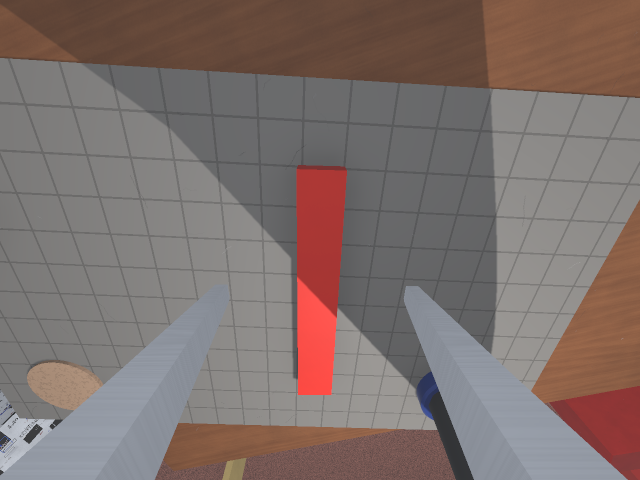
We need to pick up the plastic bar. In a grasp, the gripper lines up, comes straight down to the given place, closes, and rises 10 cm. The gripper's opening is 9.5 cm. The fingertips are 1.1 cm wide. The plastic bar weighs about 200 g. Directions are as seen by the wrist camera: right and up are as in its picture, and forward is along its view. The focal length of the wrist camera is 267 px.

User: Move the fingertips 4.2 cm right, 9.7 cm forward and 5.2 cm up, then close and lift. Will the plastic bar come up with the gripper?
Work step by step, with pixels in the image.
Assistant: Open fingertips: (312, 213) and (417, 214)
Their height above the table: 0.8 cm
Way in: a finger hits the plastic bar at (312, 222).
Answer: No
